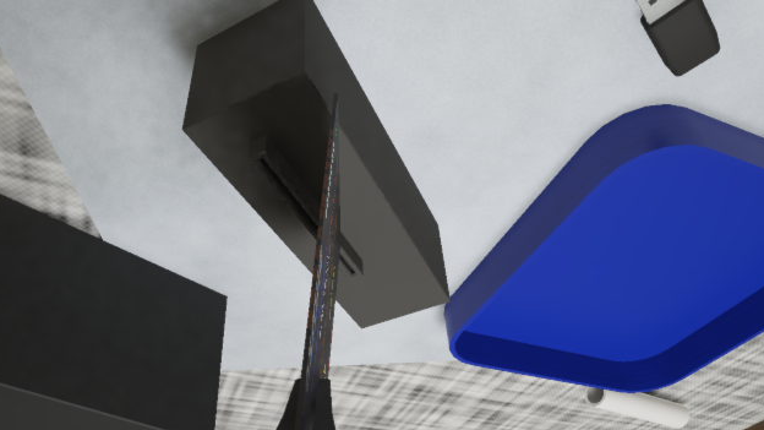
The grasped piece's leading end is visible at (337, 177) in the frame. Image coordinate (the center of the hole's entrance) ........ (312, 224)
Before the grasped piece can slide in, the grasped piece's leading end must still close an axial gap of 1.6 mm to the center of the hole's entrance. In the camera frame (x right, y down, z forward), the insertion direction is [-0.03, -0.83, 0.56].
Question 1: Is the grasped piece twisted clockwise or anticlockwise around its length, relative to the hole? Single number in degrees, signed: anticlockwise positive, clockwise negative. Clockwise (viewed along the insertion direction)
-27
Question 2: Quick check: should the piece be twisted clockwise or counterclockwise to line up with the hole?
counterclockwise
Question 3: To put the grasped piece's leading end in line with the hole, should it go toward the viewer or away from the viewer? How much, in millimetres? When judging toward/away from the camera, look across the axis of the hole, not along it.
19 mm away
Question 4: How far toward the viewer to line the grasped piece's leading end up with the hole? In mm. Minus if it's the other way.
-19
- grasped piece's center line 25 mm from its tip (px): (330, 252)
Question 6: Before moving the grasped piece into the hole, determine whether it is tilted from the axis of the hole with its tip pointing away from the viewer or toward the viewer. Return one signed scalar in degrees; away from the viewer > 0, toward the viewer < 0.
-3
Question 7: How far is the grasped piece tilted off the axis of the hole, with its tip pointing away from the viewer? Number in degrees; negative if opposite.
-3
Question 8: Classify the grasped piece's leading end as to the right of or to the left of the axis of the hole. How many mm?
7 mm right
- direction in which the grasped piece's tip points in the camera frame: [0.07, -0.85, 0.51]
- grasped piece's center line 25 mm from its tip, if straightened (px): (340, 248)
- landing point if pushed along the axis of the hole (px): (337, 173)
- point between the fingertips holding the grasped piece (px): (313, 386)
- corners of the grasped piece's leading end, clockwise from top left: (334, 97), (338, 97), (340, 239), (337, 238)
